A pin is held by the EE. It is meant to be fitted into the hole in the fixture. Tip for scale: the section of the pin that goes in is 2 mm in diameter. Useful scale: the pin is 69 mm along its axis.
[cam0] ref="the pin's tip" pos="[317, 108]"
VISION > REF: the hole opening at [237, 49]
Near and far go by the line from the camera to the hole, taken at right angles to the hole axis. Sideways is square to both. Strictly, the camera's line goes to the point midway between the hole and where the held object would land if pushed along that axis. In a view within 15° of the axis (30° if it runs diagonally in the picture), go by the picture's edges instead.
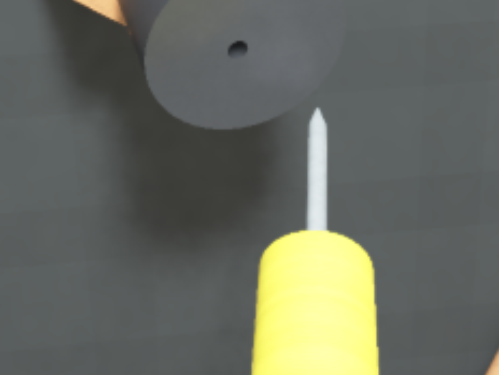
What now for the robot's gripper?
Swing the pin's rear end 20° to the right and 10° further from the camera, pivoting on its tip. Shift the pin 5 mm to the left and 12 mm nearer to the camera. Then slide it straight in.
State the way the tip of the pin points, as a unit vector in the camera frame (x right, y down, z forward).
[0.08, -0.51, 0.86]
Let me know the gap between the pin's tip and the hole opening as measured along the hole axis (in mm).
2 mm
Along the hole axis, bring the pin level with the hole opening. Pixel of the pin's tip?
[312, 99]
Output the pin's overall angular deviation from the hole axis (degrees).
22°
